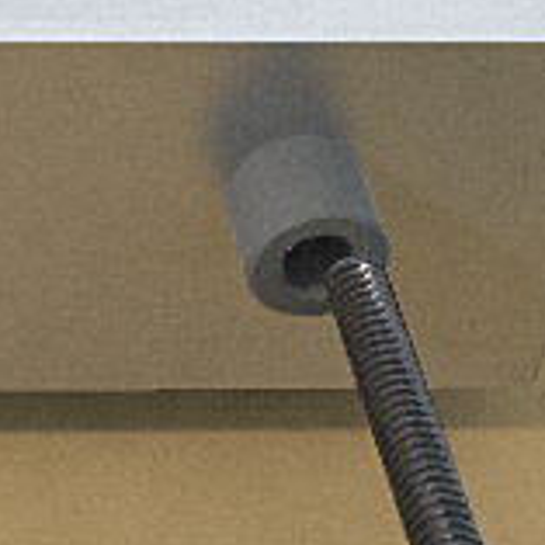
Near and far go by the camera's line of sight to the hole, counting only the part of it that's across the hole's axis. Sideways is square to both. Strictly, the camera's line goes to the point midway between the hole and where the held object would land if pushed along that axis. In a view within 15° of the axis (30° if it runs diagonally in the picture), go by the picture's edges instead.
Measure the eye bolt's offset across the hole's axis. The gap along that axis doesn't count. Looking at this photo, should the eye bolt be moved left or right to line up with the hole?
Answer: It should be moved left.
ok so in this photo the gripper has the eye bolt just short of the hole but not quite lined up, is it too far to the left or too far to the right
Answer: too far to the right
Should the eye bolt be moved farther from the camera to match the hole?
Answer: No
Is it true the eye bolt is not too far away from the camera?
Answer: No
